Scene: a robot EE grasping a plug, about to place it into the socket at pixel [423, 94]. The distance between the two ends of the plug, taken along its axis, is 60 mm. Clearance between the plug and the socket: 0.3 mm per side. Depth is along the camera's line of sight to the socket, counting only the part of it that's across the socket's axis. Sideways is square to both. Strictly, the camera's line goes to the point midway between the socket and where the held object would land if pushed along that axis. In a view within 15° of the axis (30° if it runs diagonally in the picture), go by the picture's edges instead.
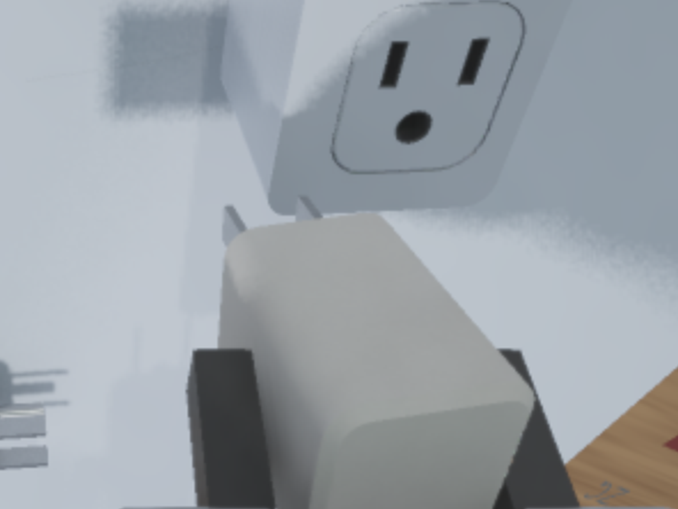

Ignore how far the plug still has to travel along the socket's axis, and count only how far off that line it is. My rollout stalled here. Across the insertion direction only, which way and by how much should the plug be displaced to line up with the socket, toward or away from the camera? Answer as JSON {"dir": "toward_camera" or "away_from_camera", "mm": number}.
{"dir": "toward_camera", "mm": 5.0}
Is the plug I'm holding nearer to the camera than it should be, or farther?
It's farther than it should be.
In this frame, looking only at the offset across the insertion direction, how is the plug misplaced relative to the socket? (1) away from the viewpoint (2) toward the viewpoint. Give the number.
1
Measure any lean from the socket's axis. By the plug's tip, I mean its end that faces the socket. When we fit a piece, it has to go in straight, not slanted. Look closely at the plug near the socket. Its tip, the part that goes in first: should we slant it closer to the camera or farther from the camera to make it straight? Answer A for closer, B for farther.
A
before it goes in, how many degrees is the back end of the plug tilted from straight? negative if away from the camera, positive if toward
+3°
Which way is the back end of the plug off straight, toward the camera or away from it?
Toward the camera, by 3°.
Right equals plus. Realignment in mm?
32.9 mm
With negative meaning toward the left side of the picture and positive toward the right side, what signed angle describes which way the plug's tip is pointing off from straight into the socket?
-8°
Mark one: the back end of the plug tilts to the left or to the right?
right
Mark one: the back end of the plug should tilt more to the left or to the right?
left
